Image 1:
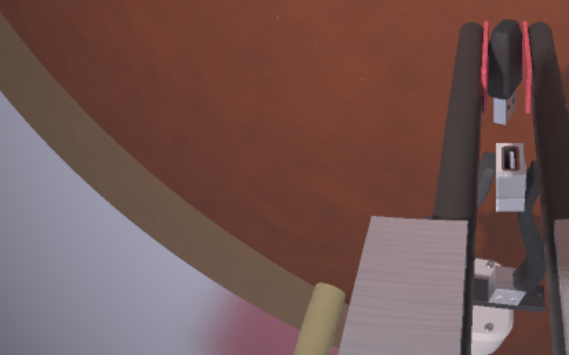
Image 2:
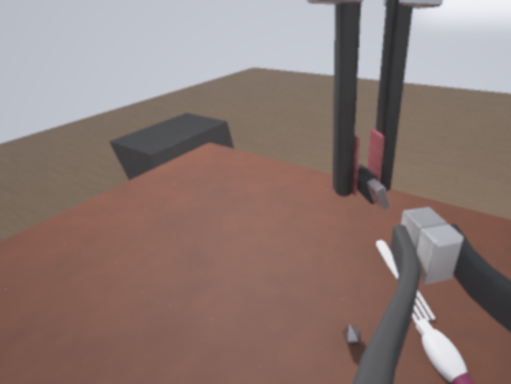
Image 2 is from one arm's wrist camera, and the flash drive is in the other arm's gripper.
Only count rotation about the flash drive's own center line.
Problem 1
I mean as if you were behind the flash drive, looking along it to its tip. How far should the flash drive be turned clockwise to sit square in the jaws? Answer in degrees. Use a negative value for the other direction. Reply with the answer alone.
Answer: -22
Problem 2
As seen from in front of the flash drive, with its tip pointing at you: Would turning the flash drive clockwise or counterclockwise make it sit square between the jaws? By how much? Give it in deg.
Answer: clockwise, 22 degrees
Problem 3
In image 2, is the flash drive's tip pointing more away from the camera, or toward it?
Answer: toward
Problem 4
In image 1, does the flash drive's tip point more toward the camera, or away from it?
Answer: away
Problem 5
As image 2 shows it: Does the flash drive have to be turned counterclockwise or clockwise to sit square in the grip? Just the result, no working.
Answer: clockwise
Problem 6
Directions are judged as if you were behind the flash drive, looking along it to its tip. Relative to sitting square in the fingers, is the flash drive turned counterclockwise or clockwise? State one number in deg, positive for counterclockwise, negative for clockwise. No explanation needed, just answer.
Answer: -22
